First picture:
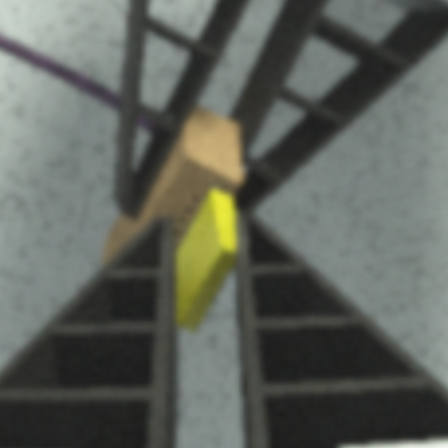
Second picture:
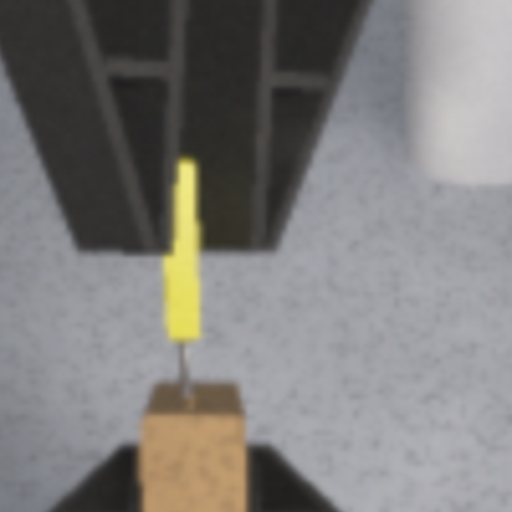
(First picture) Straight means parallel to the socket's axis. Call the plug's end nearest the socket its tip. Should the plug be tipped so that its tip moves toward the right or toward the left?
Its tip should move toward the right.
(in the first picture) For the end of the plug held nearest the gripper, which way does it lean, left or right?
right
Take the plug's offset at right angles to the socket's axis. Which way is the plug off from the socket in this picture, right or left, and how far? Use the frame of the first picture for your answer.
Right, 3 mm
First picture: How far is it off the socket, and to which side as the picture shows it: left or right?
3 mm to the right
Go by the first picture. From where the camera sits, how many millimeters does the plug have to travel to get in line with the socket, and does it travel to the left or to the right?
3 mm, to the left
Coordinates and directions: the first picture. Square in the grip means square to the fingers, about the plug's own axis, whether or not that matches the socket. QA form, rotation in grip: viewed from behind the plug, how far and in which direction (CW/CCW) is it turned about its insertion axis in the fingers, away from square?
27.9° CW
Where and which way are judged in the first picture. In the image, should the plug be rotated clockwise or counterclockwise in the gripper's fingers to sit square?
counterclockwise
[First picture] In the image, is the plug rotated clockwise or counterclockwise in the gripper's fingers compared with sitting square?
clockwise
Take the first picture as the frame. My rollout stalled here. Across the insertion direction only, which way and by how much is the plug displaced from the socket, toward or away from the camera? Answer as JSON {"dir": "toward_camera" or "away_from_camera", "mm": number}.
{"dir": "toward_camera", "mm": 4}
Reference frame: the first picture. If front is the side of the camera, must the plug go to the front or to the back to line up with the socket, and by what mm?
To the back, 4 mm.
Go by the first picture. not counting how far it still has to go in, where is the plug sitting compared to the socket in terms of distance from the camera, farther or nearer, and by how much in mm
nearer, 4 mm
